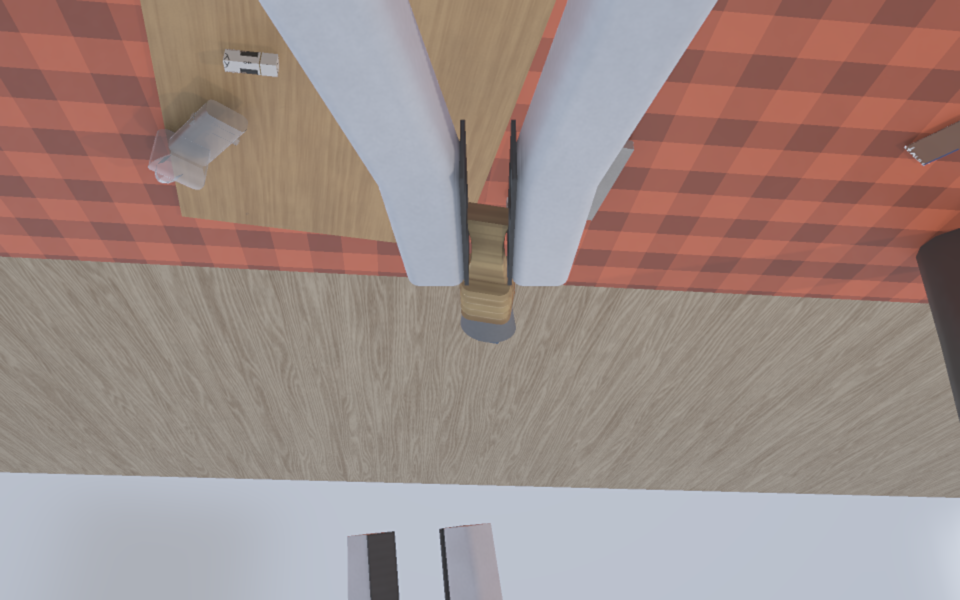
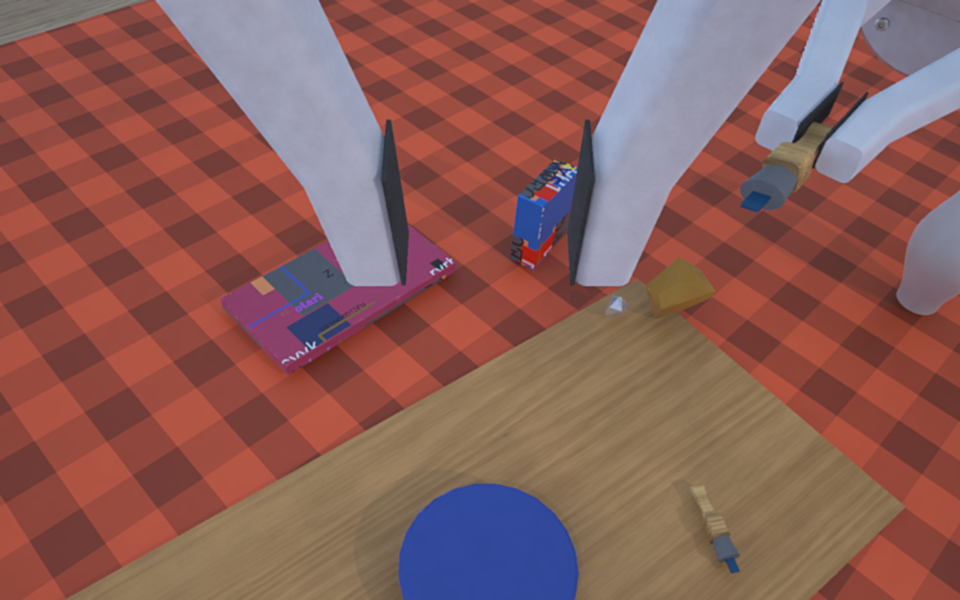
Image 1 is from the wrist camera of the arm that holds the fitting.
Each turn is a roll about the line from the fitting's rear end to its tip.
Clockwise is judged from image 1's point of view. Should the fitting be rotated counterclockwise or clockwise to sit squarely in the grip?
counterclockwise
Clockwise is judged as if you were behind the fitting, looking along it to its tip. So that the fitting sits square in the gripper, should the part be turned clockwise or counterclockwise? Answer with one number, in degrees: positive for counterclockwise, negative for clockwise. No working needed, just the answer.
+10
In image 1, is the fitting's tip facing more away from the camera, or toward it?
away
